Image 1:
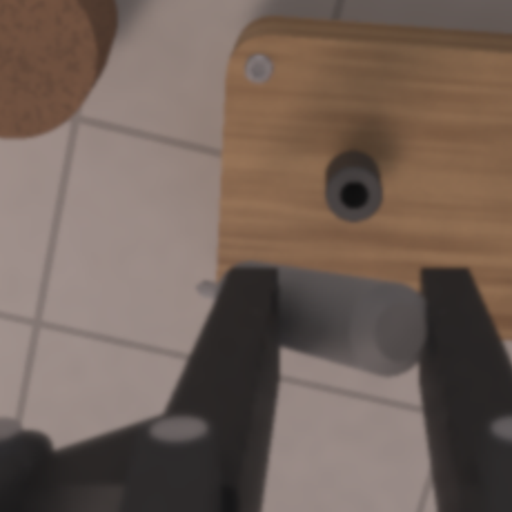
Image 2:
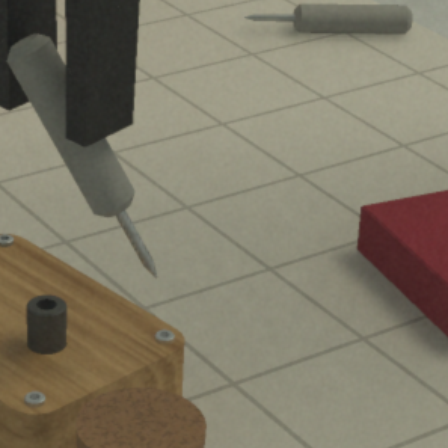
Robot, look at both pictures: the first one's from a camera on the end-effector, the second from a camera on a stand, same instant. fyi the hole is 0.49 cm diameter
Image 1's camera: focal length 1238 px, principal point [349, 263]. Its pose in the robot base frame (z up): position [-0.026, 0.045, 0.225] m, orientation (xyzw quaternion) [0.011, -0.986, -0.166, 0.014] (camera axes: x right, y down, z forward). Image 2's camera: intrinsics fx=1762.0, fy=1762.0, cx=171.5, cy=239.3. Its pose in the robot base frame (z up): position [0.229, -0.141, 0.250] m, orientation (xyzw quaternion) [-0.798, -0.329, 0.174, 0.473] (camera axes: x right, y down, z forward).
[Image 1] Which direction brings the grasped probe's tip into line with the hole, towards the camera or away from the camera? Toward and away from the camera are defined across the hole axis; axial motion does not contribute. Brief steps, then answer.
Image 1: leading end at [196, 287], hole at [354, 195]
Image 2: leading end at [156, 277], hole at [46, 304]
Let g be the gap along the axis, d the offset away from image 1's camera, and s the offset to the right in image 1
s ≈ -23.5 mm
In image 1 it looks 11.7 mm out along the axis: 0.28 g + 0.94 d + 0.2 s = 11.7
In image 2 it looks 6.0 mm out along the axis: 0.85 g + 0.32 d + 0.42 s = 6.0
Solving: g = 13.6 mm, d = 13.4 mm
=> towards
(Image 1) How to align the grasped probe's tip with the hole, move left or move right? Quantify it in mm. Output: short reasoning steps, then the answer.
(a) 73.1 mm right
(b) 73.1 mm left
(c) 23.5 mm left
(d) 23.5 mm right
Leading end at [196, 287], hole at [354, 195]
Gap along the axis ≈ 13.4 mm
Pushed straight in, it lands at [203, 259]
Its miss has a component of 143.3 px left
Scale that way ≈ 6.1 px/mm
Offset = 143.3 / 6.1 = 23.5 mm
=> d
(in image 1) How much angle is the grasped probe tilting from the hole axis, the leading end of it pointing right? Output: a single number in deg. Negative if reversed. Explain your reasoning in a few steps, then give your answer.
Leading end at [196, 287]
50 mm back along its center line: [348, 320]
If it were straight, that would be at [156, 434]
The difference has a component of 178.9 px right
At about 8.47 px/mm, that's 178.9 / 8.47 = 21.1 mm
Its rear end leans asin(21.1 / 50) = 25° that way, so its leading end points left
=> -25
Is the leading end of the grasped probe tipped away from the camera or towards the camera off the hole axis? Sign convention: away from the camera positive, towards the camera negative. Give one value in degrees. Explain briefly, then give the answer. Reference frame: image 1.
Leading end at [196, 287]
50 mm back along its center line: [348, 320]
If it were straight, that would be at [156, 434]
The difference has a component of 107.8 px towards the camera
At about 7.72 px/mm, that's 107.8 / 7.72 = 14.0 mm
Its rear end leans asin(14.0 / 50) = 16° that way, so its leading end points away from the camera
=> +16
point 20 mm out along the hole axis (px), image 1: [357, 232]
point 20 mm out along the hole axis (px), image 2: [46, 230]
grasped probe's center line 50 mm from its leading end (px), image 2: [51, 90]
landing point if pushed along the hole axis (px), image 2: [155, 327]
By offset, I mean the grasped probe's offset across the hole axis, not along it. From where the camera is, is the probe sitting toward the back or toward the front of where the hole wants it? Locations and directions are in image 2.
front
